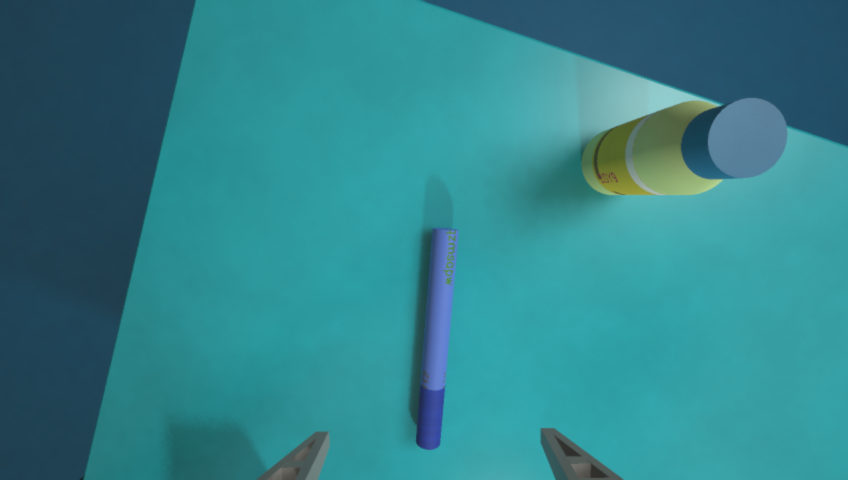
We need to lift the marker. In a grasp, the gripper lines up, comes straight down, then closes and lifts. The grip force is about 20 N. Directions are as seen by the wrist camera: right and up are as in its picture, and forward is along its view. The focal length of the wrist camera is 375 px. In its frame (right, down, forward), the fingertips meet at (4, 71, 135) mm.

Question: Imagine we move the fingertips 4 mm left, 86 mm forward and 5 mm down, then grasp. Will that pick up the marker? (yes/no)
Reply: no

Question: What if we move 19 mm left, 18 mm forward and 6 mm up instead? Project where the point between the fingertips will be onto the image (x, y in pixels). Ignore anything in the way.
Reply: (385, 398)

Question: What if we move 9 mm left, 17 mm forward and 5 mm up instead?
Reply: (412, 402)
